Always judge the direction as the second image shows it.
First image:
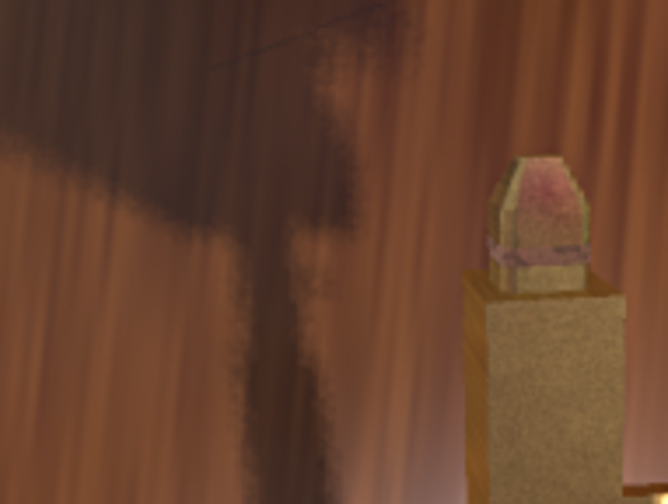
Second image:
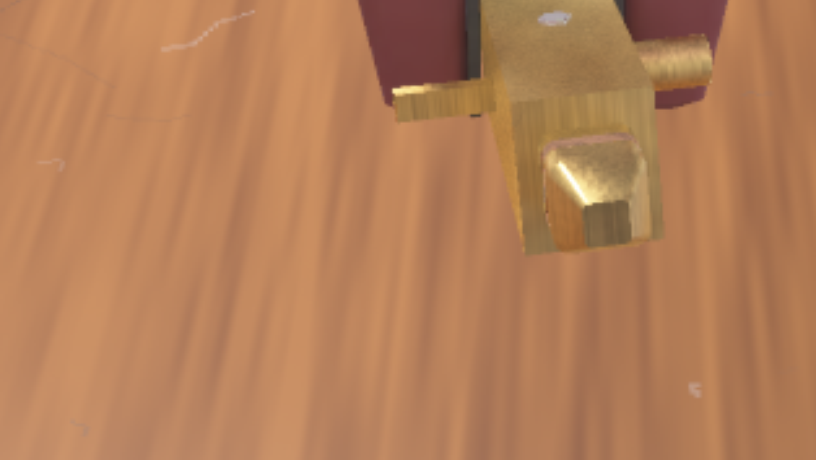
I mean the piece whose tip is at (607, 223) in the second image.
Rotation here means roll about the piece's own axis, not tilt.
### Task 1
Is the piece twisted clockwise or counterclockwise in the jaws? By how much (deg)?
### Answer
Counterclockwise, 5 deg
